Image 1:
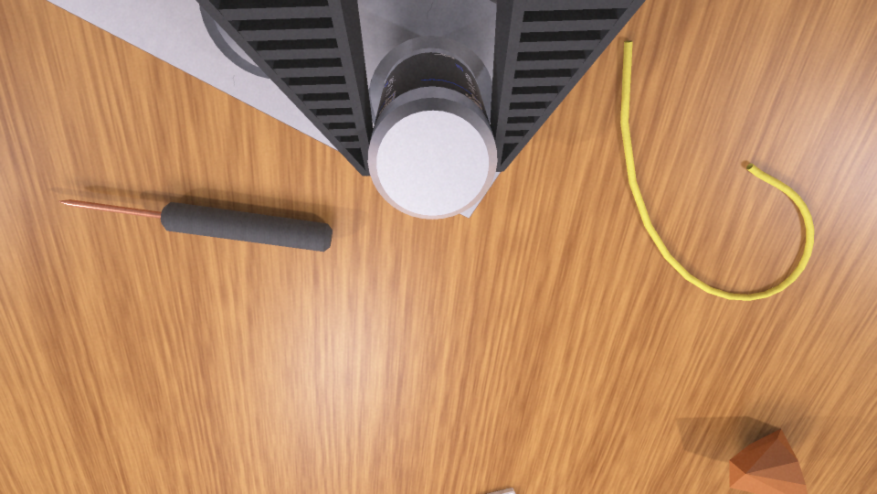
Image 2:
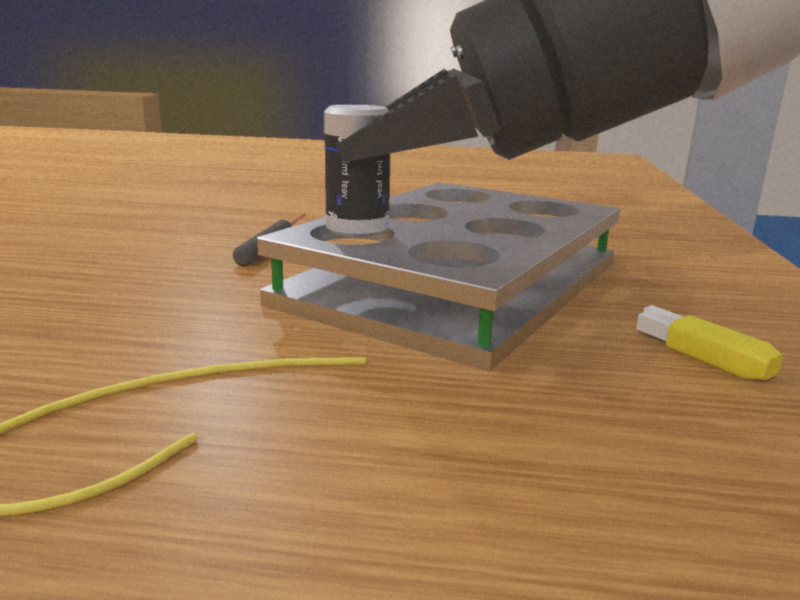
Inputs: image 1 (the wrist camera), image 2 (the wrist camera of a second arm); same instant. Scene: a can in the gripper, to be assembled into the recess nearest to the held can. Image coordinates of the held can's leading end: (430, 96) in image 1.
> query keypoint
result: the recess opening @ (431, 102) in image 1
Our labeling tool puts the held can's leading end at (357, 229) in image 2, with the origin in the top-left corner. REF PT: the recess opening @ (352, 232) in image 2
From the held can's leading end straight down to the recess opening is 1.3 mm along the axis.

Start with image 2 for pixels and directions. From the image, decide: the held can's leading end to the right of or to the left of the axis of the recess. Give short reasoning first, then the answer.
Leading end at (357, 229), recess at (352, 232)
Gap along the axis ≈ 1.3 mm
Pushed straight in, it lands at (357, 232)
Its miss has a component of 5.0 px right
Scale that way ≈ 2.28 px/mm
Offset = 5.0 / 2.28 = 2.2 mm
=> Right
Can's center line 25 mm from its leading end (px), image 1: (431, 124)
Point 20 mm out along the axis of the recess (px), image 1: (432, 124)
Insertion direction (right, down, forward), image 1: [-0.02, -0.51, 0.86]
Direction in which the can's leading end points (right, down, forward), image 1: [-0.02, -0.51, 0.86]
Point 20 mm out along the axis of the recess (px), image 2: (352, 187)
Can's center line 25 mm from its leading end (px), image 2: (357, 172)
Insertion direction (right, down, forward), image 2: [-0.03, 0.93, 0.36]
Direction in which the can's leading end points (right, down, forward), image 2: [-0.03, 0.93, 0.35]
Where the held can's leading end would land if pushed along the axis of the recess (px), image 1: (430, 94)
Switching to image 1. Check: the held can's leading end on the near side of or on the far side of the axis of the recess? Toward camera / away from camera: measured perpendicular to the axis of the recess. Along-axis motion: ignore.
Near side
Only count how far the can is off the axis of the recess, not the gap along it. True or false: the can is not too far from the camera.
True
